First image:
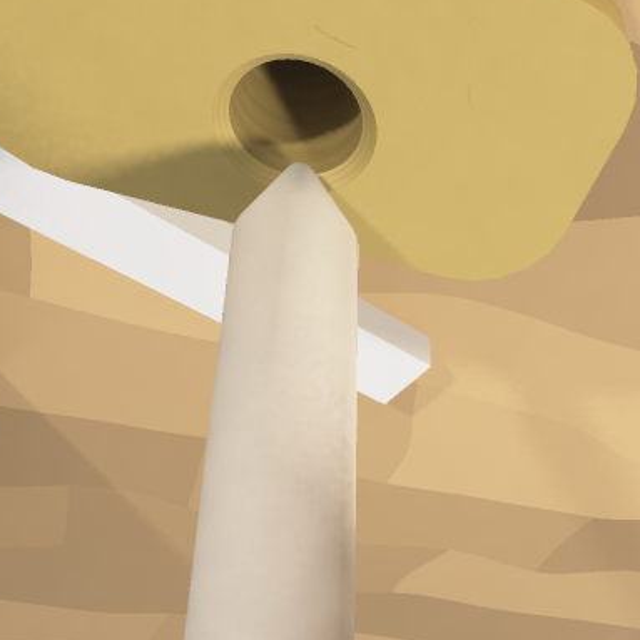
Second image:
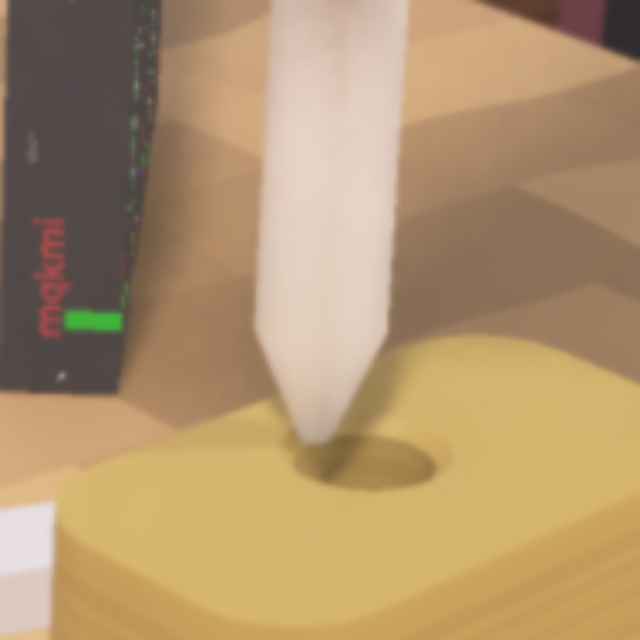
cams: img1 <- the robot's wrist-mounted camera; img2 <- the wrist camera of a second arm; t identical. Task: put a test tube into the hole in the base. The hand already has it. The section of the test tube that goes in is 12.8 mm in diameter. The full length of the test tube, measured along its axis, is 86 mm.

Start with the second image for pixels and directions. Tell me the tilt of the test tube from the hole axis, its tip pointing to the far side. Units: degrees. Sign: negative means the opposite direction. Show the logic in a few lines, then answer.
If it were straight, the test tube would be seen about 64° from end-on
It's seen about 64° from end-on
Its back end leans 64 - 64 = 0°
=> 0
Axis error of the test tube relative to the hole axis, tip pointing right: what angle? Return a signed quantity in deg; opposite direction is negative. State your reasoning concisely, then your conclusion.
Tip at (314, 435)
30 mm back along its center line: (331, 148)
If it were straight, that would be at (331, 148)
The difference has a component of 0.0 px right
At about 10.58 px/mm, that's 0.0 / 10.58 = 0.0 mm
Its back end leans asin(0.0 / 30) = 0° that way
=> 0
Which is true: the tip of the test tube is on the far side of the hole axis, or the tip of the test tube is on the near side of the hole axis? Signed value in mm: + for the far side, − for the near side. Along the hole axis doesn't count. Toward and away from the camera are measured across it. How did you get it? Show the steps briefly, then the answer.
The second image: tip at (314, 435), hole at (365, 451)
The first image: tip at (300, 175), hole at (296, 128)
Let g be the gap along the axis, d the offset away from the second image's camera, and s the offset to the right in the second image
s ≈ -5.1 mm
In the second image it looks 1.2 mm out along the axis: 0.9 g + 0.44 d = 1.2
In the first image it looks 0.8 mm across the axis (right is positive): -0.83 d - 0.56 s = 0.8
Solving: g = 0.1 mm, d = 2.5 mm
=> +2.5
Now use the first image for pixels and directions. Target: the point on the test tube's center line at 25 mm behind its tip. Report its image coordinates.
(289, 342)
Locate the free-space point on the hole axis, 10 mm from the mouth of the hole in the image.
(291, 190)
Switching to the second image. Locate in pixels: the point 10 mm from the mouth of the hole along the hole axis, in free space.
(371, 356)
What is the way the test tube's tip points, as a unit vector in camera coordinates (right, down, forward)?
[-0.08, 0.95, 0.30]
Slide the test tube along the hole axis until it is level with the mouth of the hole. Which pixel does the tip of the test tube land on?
(314, 437)
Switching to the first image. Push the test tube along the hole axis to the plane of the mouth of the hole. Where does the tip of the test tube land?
(300, 174)
